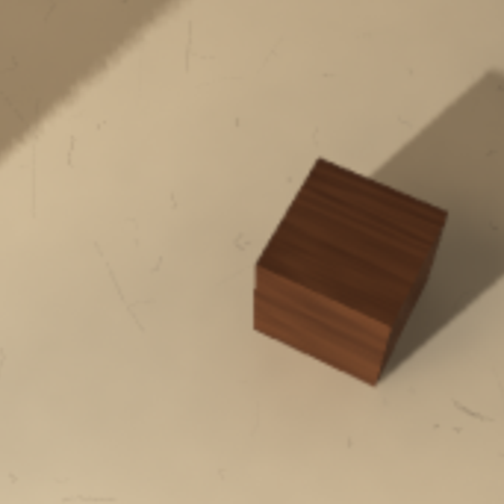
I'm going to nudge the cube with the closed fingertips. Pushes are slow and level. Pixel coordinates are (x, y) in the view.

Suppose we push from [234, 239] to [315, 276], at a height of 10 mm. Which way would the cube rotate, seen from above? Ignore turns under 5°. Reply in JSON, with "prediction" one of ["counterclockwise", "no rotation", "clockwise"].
{"prediction": "no rotation"}
